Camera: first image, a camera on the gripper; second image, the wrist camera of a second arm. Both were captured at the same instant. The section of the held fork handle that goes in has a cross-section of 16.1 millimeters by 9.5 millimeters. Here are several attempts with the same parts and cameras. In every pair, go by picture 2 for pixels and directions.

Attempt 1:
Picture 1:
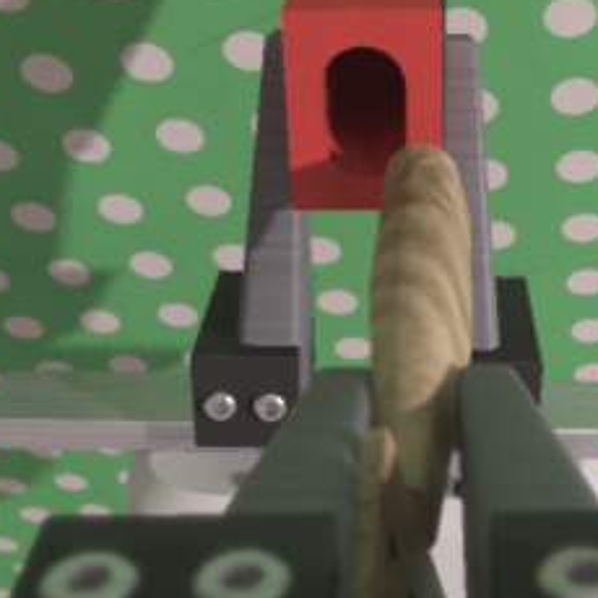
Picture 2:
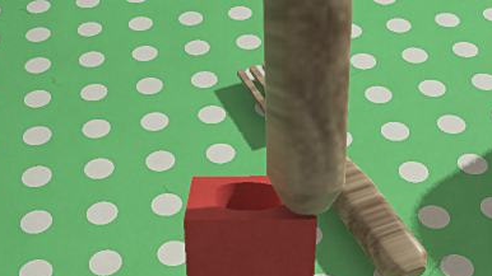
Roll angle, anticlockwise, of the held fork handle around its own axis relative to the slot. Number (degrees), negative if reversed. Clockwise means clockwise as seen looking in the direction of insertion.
15
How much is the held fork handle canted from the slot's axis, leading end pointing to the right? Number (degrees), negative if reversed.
2
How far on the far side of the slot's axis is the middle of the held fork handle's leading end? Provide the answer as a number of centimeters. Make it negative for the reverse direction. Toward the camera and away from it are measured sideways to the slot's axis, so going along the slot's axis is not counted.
-0.96
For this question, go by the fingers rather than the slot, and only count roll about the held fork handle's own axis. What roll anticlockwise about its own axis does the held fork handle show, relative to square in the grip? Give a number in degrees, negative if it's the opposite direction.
15
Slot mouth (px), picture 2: (248, 195)

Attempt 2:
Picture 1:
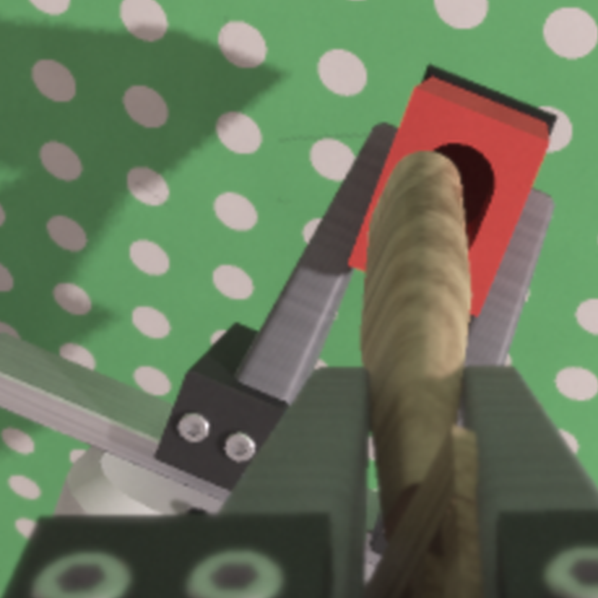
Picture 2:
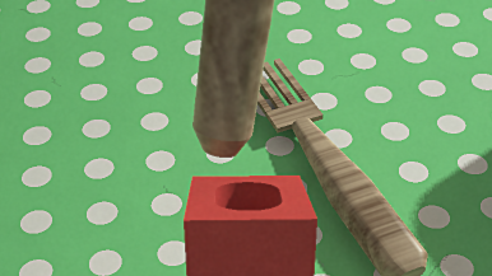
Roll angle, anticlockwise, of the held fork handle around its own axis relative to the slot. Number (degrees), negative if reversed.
-4
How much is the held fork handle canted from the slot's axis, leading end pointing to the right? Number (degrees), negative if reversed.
-9
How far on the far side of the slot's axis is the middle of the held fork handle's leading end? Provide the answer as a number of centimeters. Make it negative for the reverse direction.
0.05
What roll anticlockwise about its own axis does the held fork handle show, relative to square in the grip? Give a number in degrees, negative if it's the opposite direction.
-25
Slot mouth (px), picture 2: (248, 195)

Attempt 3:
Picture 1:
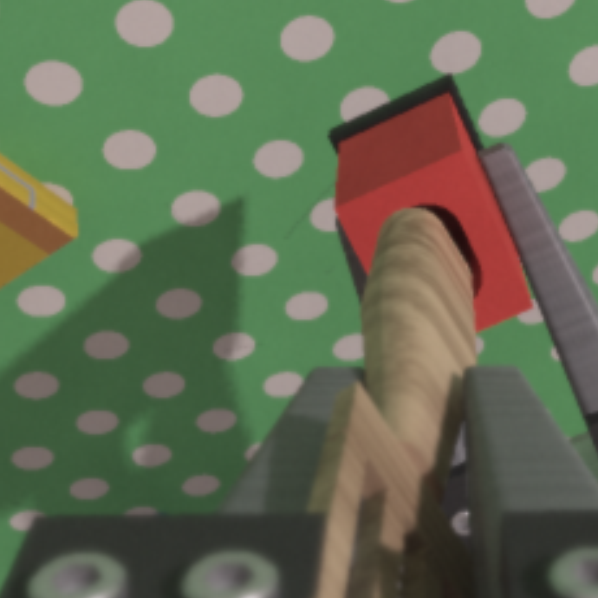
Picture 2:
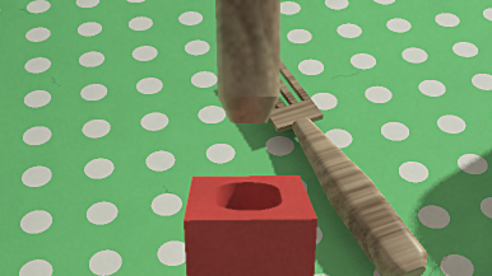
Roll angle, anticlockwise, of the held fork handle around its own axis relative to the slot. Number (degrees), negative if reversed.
6
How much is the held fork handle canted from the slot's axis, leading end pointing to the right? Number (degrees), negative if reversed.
0
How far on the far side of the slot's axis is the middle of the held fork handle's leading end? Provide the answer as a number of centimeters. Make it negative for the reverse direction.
0.51
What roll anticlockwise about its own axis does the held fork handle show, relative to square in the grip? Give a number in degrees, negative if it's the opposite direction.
30
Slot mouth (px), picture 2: (248, 195)
